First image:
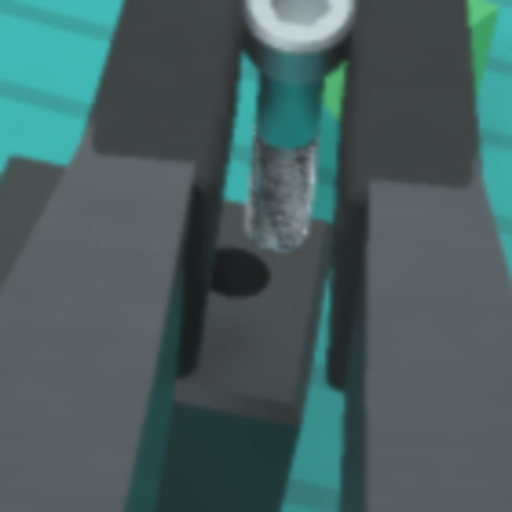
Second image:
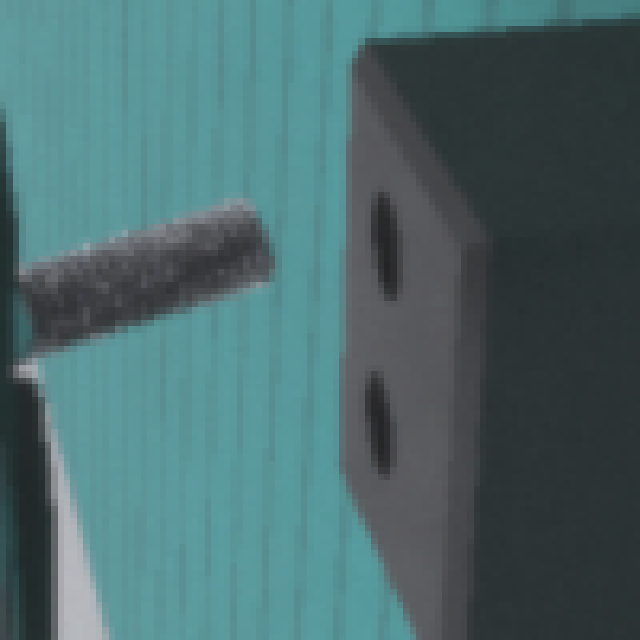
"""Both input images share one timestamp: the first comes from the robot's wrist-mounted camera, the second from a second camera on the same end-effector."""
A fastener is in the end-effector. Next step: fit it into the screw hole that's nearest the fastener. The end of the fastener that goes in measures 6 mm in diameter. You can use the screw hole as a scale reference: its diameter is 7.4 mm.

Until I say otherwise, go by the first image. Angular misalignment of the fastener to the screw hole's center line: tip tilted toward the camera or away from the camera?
away
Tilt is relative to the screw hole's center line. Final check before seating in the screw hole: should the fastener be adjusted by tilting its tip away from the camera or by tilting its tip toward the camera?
It should be adjusted by tilting its tip 16° toward the camera.
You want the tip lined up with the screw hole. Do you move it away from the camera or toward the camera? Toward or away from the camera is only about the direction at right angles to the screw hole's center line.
away
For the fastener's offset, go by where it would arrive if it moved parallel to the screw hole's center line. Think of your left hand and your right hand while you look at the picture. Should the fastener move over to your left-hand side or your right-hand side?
It should move over to the left-hand side.
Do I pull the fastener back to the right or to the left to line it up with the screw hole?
left
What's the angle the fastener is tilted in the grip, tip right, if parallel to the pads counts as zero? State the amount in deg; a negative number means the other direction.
0
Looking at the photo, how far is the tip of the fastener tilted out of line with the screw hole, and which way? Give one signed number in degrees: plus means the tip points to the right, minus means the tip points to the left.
4°
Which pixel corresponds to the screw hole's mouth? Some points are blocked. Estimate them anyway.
(233, 272)
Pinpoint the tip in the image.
(276, 227)
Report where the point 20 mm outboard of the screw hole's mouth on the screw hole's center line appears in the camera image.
(266, 114)
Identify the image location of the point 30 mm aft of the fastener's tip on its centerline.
(297, 29)
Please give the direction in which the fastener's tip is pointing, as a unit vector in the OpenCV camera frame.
[-0.13, 0.65, 0.75]
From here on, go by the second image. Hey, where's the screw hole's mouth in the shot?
(386, 245)
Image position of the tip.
(253, 242)
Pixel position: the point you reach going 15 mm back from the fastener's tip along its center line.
(40, 309)
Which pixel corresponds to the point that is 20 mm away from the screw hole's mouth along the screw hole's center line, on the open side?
(87, 274)
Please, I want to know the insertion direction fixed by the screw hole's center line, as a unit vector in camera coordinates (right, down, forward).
[0.98, -0.09, 0.15]
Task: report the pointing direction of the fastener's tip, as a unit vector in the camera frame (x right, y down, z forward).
[0.89, -0.27, 0.36]
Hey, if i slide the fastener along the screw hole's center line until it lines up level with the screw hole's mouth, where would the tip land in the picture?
(402, 227)
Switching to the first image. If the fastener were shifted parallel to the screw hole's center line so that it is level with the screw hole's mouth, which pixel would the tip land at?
(259, 303)
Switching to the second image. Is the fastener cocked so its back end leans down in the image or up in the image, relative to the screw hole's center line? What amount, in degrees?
down, 11 degrees
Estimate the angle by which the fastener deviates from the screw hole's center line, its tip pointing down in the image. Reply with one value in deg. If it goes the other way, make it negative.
-11
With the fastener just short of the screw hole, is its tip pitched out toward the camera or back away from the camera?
Back away from the camera
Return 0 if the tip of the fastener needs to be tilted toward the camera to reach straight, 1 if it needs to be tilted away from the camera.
0
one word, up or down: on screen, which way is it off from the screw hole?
up
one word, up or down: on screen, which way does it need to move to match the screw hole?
down
